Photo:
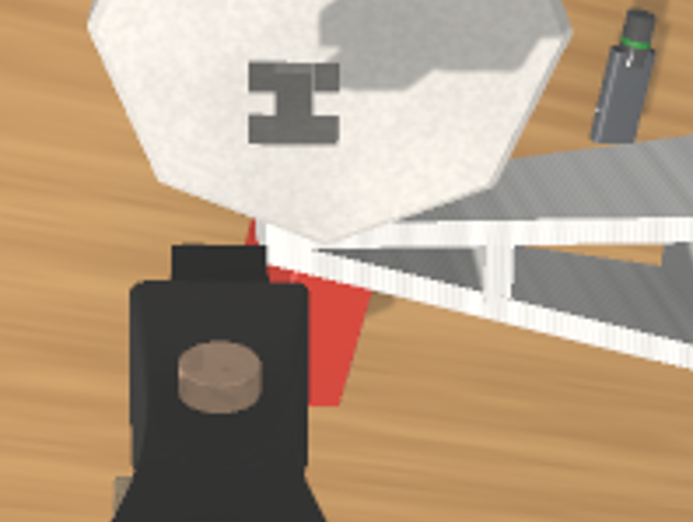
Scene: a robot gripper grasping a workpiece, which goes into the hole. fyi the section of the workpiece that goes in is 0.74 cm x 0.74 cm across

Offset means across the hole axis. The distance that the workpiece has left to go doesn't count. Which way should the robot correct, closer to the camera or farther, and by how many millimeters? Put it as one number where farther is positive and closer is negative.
-5 mm

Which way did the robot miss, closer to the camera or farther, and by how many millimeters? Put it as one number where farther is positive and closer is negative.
+5 mm

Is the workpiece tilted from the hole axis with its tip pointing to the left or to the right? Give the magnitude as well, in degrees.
left, 1°

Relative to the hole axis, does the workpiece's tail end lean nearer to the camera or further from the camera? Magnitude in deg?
nearer, 2°
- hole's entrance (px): x=293, y=103
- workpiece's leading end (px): x=219, y=276
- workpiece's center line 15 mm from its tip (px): x=219, y=380
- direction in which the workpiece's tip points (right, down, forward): [0.01, -0.27, 0.96]

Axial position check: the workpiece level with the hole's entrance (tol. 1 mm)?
no
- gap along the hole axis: 21 mm
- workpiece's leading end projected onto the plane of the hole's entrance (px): x=226, y=151
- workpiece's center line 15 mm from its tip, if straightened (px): x=214, y=386
